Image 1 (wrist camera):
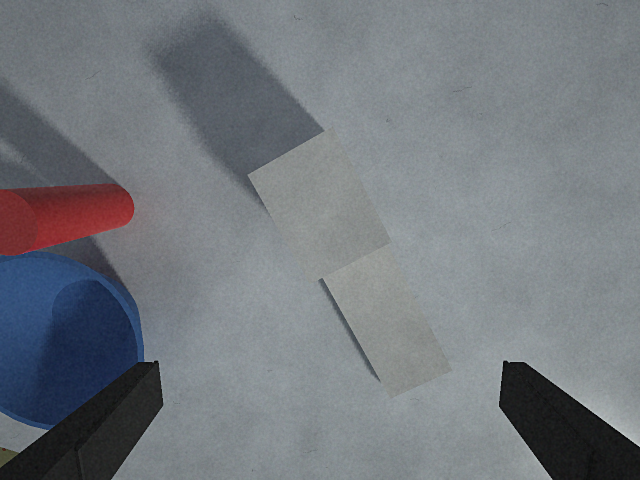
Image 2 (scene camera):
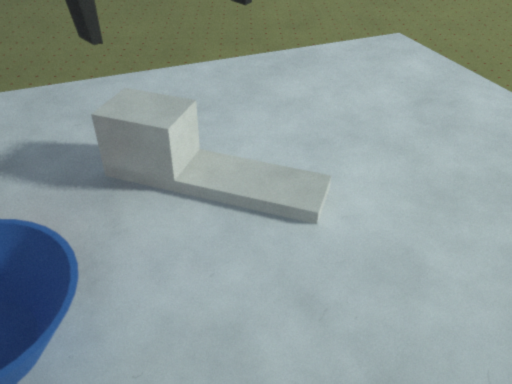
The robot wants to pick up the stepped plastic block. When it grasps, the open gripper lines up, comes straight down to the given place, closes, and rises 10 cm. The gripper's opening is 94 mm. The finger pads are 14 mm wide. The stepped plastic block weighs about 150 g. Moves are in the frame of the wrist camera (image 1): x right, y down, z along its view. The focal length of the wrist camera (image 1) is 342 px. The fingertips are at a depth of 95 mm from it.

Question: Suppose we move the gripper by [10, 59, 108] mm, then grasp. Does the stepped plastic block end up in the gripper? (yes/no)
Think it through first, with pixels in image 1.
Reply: Open fingertips: [262, 406] and [420, 406]
Their height above the table: 25 mm
Way in: clear.
Between the pads: nothing. They close 15 mm short of it.
Answer: no
